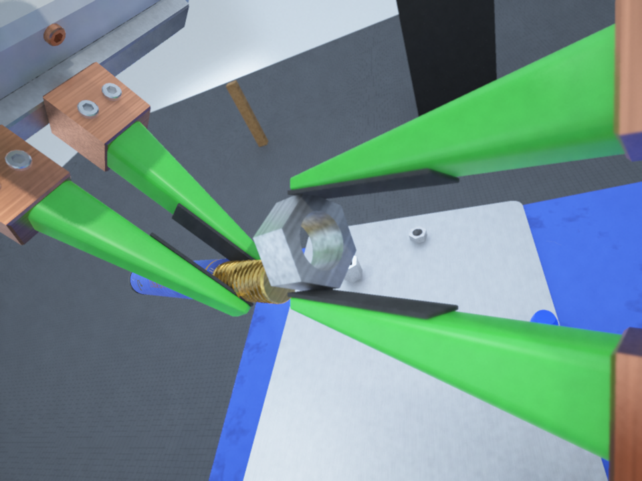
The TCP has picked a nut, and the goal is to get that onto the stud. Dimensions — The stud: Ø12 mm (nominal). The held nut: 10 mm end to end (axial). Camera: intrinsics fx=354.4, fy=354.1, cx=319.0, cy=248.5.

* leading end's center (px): (292, 248)
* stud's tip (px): (280, 281)
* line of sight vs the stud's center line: 39 degrees
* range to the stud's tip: 9.2 cm
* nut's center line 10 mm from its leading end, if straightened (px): (322, 245)
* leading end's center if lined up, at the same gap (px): (302, 281)
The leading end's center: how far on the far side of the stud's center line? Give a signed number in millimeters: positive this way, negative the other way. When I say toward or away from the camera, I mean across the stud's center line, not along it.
-3.0
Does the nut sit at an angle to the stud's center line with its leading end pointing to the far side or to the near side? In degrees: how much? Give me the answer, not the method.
far side, 1 degree
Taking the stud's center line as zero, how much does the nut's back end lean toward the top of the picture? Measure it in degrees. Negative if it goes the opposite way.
6
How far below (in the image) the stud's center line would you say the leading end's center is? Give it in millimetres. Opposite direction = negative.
-8.0
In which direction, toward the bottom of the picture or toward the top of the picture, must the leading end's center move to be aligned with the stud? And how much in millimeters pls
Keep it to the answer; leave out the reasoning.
down, 8.0 mm
